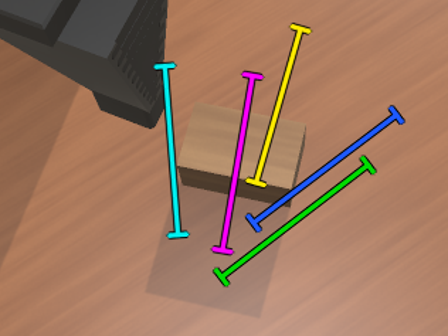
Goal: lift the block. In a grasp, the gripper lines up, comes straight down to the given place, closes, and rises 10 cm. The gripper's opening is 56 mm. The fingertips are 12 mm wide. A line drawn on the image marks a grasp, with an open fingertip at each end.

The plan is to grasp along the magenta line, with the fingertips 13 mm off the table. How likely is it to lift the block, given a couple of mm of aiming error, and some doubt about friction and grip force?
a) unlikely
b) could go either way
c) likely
c
